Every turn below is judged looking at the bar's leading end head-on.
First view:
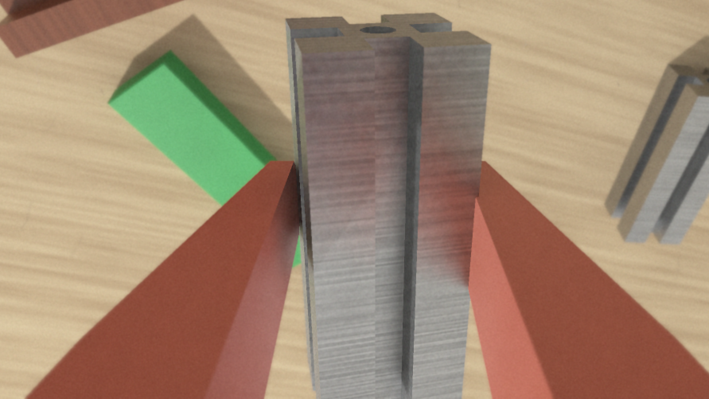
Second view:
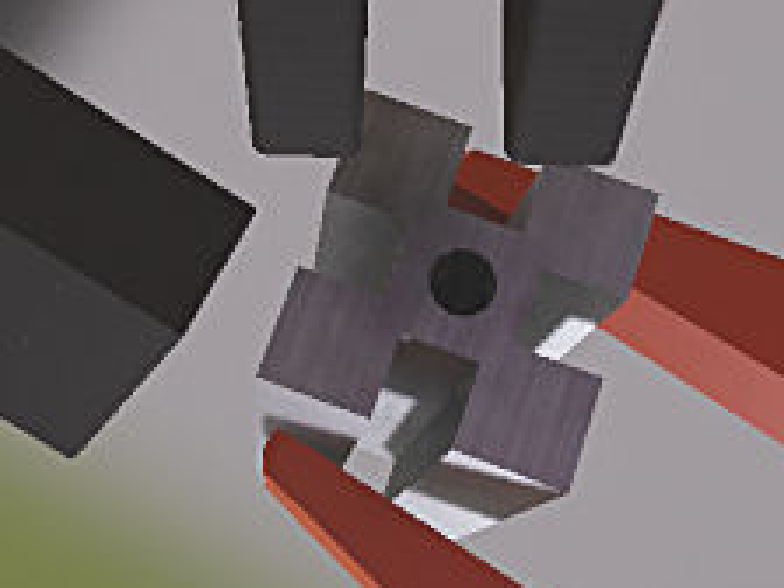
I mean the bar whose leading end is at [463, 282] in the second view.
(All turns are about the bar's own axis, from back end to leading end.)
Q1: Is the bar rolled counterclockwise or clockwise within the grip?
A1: Counterclockwise
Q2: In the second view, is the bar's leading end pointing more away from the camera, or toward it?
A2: Toward
